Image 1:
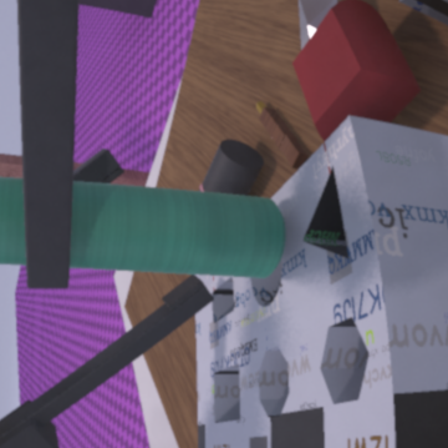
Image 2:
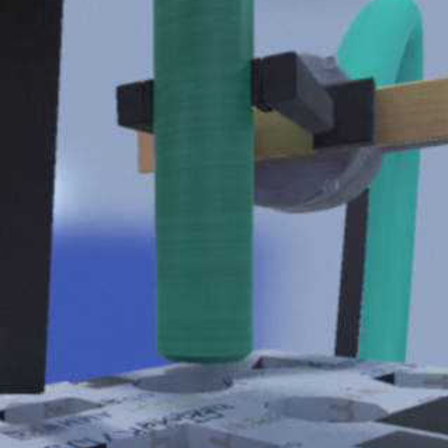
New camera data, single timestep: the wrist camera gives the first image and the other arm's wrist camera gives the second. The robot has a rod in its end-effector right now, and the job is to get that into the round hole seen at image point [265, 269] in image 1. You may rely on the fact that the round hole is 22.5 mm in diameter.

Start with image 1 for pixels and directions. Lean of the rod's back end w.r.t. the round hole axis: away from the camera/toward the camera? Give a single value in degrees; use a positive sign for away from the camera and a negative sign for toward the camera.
-1
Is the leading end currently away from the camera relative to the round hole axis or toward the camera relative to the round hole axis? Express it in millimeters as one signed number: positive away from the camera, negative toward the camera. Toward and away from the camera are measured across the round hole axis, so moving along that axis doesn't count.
-10.0
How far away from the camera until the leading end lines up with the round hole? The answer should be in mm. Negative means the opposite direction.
10.0
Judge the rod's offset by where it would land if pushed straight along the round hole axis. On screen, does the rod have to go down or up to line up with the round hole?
Down
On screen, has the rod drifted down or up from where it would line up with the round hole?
Up
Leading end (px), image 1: (270, 238)
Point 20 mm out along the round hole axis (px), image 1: (203, 265)
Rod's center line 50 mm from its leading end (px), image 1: (94, 225)
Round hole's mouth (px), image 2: (181, 383)
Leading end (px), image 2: (203, 358)
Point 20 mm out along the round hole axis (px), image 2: (180, 293)
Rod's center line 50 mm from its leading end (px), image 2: (202, 146)
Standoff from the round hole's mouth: 3.6 mm
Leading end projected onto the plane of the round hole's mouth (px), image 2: (203, 373)
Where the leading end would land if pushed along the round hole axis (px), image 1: (281, 239)
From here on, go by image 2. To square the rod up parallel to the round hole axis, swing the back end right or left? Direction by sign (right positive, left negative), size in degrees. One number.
-1
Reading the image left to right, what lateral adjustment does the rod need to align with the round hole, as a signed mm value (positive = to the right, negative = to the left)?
-4.9 mm
